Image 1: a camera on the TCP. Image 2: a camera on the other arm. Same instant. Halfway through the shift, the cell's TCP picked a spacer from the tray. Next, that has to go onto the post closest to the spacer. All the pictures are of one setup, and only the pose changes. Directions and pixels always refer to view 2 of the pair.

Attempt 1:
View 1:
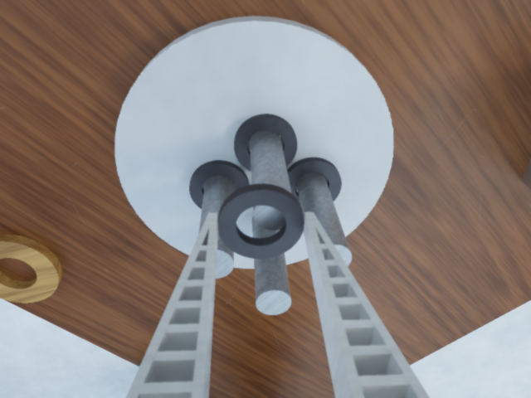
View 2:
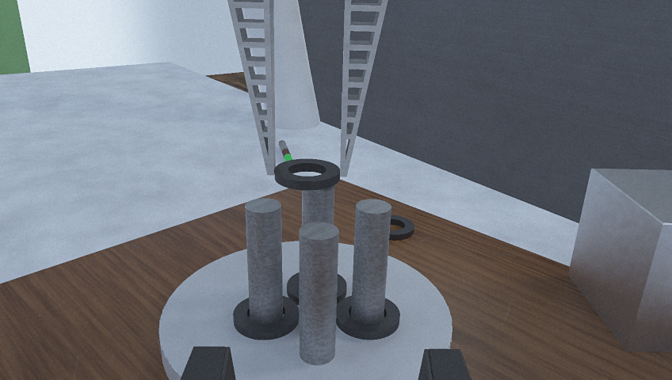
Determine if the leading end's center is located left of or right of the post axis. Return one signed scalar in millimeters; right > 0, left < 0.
-5.4
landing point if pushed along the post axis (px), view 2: [307, 184]

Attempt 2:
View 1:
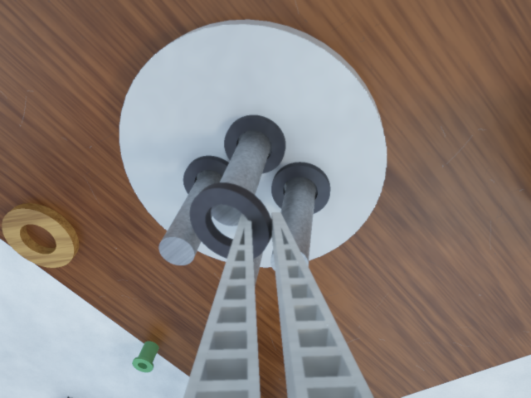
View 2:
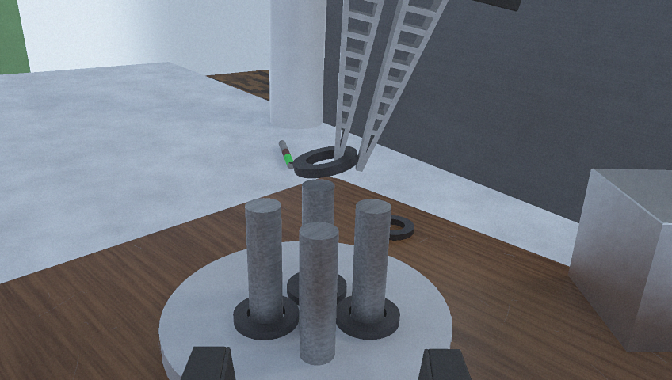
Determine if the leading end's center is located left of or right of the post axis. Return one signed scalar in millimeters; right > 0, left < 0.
3.8
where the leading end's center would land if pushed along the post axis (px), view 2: [326, 183]
